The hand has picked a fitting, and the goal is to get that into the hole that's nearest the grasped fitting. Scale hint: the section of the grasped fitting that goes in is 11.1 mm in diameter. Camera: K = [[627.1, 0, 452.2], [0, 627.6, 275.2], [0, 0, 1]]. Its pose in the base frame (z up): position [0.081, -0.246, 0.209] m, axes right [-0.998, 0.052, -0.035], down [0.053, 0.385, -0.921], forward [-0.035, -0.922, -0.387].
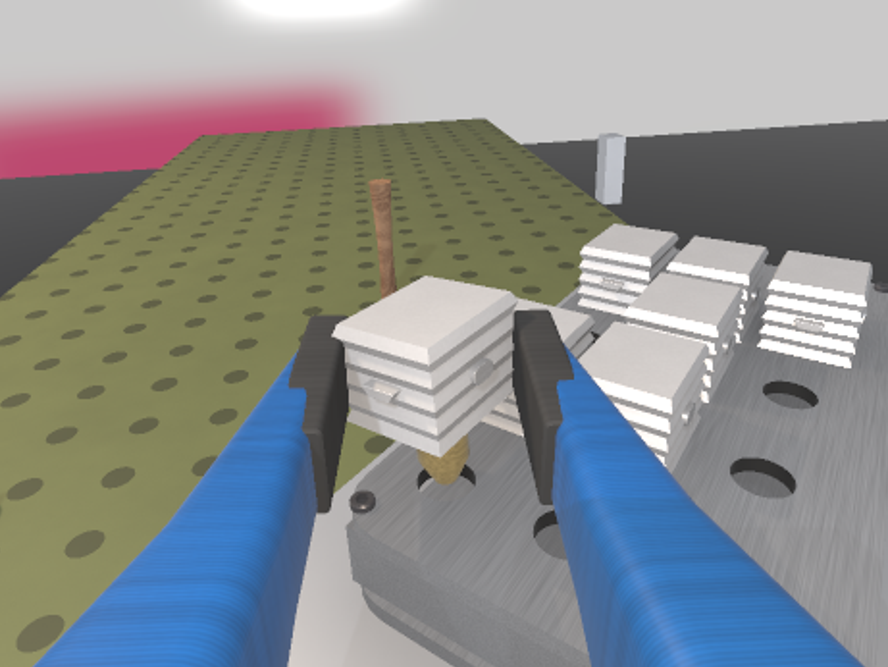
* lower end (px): (446, 476)
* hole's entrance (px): (446, 480)
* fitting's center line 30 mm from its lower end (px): (431, 351)
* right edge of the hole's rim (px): (475, 478)
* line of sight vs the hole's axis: 49°
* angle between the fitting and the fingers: 93°
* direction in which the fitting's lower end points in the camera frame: [0.09, 0.93, 0.36]
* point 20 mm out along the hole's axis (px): (442, 400)
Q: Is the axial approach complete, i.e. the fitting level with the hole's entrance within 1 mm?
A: yes
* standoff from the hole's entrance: 0.7 mm
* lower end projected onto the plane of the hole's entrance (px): (446, 479)
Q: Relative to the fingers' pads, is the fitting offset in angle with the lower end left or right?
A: right
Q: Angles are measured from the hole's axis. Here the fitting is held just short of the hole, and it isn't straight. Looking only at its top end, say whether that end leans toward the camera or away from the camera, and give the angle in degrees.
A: Away from the camera, 2°
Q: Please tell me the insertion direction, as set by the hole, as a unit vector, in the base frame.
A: [0.00, 0.00, -1.00]
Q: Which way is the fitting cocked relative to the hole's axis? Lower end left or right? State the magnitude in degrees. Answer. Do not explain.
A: right, 3°
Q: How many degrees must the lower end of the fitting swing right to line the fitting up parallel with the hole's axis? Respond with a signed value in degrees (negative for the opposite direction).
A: -3
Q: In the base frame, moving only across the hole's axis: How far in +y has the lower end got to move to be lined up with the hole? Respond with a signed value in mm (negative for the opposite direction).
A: 0.2
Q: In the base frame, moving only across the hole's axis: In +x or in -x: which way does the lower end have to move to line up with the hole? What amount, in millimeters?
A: 0.0 mm
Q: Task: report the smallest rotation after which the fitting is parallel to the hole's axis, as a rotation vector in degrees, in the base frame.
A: [-2, -3, 0]
